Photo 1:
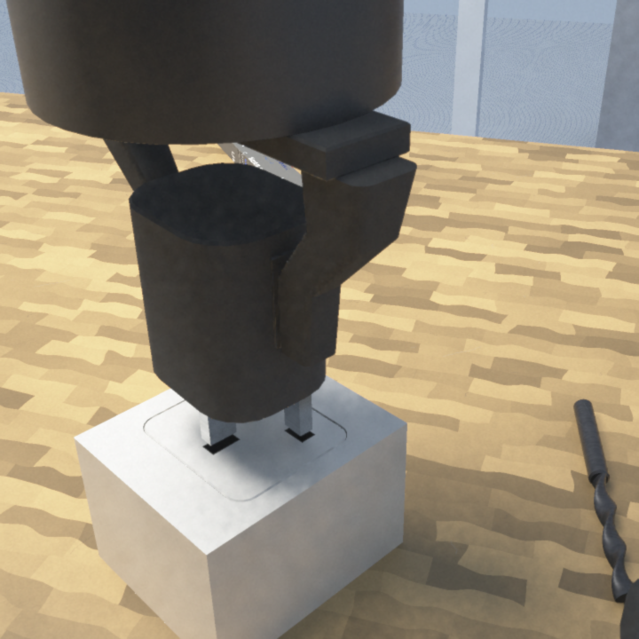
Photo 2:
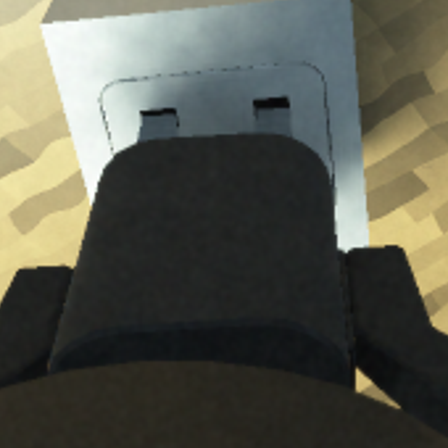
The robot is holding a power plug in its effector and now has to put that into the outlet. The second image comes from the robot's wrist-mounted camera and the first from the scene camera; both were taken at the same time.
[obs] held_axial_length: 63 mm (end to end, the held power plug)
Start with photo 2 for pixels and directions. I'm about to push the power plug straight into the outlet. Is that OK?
Not yet. Roll the power plug 3° counterclockwise, as seen from its tail end. Then guide it straight in.

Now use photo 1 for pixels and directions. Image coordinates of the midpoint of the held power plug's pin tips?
(243, 424)

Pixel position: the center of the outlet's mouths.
(244, 429)

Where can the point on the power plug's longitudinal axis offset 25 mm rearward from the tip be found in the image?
(236, 342)

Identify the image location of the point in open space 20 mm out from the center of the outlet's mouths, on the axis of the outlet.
(238, 366)

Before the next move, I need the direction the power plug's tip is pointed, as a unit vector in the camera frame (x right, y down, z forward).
[0.02, 0.85, 0.52]

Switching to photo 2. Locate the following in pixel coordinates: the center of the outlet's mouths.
(222, 153)

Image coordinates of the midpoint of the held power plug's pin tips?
(222, 160)

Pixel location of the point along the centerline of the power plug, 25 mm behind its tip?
(216, 240)

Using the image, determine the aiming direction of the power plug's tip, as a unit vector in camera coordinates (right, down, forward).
[-0.04, -0.54, 0.84]

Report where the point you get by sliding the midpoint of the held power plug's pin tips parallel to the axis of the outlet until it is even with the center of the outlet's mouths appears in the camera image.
(222, 154)

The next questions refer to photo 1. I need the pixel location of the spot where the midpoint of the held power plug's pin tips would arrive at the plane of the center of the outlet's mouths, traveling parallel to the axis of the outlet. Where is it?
(243, 430)
